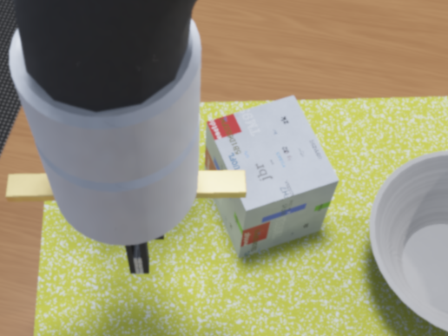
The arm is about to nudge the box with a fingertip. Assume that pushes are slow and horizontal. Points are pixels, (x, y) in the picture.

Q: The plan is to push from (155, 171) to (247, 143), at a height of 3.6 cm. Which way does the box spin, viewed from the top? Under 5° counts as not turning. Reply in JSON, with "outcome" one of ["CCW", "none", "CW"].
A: {"outcome": "CW"}
